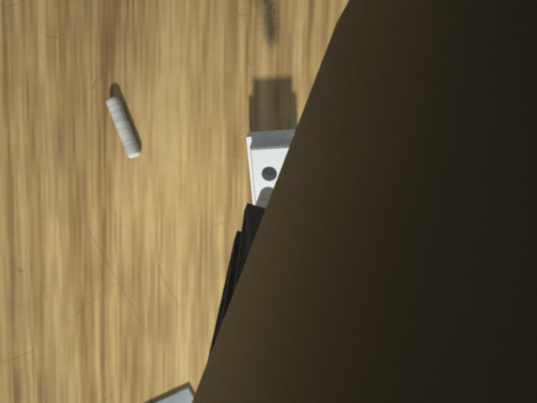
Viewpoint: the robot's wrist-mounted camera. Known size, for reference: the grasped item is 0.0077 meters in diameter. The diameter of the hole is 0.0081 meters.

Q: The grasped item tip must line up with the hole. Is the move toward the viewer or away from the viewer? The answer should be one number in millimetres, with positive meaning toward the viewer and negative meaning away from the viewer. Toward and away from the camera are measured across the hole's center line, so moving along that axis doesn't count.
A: -3.6
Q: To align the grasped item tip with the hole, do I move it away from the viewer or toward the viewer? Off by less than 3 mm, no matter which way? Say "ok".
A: Away
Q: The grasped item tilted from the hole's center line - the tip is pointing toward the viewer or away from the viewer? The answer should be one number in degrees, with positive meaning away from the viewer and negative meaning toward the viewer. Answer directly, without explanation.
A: -2
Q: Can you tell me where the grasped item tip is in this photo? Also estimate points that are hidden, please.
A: (268, 194)
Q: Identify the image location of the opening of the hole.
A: (269, 173)
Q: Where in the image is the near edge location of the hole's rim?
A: (270, 166)
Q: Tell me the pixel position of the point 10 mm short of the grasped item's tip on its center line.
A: (265, 204)
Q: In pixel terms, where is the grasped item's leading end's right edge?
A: (275, 195)
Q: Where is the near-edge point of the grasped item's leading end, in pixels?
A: (269, 187)
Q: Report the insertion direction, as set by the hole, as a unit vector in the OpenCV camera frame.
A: [0.05, -0.40, 0.92]
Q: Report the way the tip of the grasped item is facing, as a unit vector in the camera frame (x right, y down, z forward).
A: [0.13, -0.41, 0.90]
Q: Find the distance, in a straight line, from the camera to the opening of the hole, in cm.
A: 19.0 cm
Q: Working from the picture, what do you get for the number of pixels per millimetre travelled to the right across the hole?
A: 1.9
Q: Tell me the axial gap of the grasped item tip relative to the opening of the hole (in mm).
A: 36.0
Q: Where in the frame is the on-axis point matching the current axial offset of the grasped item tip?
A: (266, 201)
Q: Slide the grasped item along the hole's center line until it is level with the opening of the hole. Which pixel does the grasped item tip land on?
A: (271, 167)
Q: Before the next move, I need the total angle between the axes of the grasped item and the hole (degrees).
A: 5
